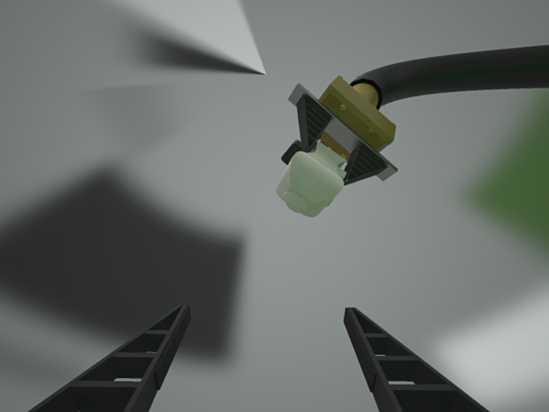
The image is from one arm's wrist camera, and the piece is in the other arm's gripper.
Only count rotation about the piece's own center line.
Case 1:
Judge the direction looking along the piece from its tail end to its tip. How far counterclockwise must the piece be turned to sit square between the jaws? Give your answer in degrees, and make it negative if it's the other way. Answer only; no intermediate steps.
8
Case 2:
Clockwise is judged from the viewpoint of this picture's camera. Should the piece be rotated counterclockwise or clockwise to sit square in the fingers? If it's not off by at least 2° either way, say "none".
Clockwise
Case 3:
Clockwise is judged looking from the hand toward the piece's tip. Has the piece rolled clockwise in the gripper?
Yes
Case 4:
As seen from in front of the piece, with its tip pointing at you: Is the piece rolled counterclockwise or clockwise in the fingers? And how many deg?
Counterclockwise, 8°
